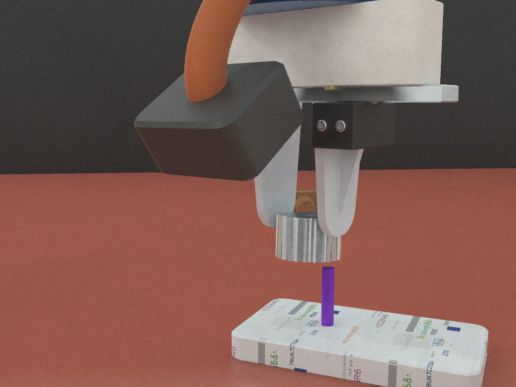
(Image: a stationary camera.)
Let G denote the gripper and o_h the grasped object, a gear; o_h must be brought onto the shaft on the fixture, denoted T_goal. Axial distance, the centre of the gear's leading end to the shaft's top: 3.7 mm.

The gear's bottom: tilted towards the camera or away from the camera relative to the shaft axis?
Towards
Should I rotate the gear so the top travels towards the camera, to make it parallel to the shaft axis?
Yes
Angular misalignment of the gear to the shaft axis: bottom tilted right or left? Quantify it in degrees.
1° left
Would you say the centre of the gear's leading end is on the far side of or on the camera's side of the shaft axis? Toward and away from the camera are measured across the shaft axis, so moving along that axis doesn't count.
Far side
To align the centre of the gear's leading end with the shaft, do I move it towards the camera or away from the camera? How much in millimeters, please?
3 mm towards
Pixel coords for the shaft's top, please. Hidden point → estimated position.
(328, 268)
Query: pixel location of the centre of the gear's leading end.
(307, 257)
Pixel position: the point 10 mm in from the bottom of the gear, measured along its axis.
(308, 233)
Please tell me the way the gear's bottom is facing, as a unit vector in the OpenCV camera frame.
[-0.03, 1.00, 0.07]
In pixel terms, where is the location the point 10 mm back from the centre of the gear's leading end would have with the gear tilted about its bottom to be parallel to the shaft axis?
(308, 233)
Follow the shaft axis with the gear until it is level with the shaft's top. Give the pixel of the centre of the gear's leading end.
(307, 265)
